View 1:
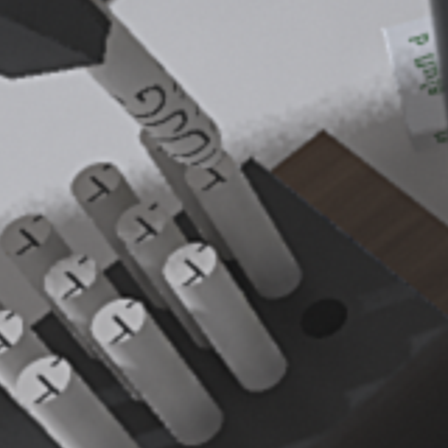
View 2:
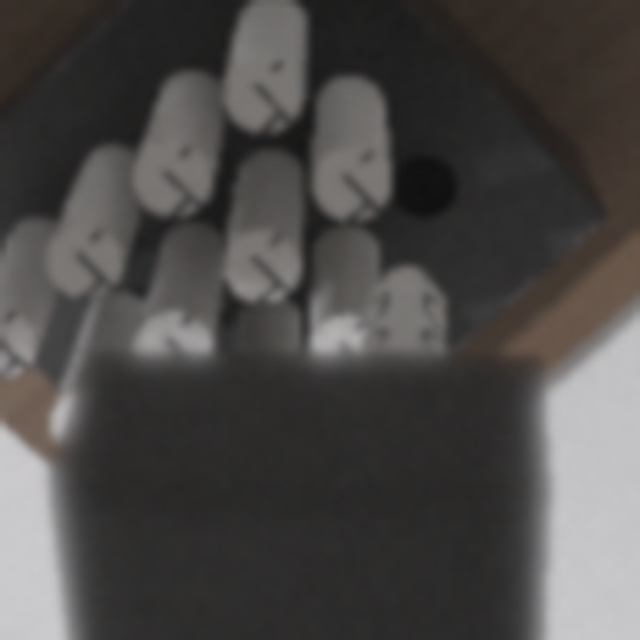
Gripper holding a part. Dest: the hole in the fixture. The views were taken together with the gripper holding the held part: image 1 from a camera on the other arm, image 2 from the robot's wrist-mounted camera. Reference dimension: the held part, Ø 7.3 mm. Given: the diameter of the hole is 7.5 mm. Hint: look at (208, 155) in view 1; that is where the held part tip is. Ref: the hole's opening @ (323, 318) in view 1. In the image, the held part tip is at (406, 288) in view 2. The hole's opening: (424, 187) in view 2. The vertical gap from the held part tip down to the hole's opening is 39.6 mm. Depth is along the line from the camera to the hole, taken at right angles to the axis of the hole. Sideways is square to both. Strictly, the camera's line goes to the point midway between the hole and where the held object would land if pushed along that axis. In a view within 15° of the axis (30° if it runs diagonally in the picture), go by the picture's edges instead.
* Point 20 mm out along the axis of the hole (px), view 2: (433, 243)
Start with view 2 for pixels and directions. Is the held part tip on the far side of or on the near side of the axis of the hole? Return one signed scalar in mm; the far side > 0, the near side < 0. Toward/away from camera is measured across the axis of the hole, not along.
-2.5
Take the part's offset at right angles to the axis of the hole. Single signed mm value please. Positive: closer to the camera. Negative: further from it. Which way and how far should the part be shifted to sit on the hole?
-2.5
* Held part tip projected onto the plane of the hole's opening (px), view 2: (394, 168)
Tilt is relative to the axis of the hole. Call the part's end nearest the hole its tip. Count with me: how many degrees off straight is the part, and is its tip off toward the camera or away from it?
9 degrees, toward the camera.
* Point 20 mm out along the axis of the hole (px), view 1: (279, 245)
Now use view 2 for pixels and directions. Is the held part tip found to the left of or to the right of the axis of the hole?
Left
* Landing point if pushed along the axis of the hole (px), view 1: (304, 309)
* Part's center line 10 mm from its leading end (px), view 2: (404, 344)
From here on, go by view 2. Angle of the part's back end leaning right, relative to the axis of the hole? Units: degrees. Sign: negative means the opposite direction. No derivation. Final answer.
-4
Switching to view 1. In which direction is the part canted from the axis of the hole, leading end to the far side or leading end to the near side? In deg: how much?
Far side, 7°
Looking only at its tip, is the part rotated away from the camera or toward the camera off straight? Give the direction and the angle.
Away from the camera, 7°
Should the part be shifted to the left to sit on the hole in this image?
No
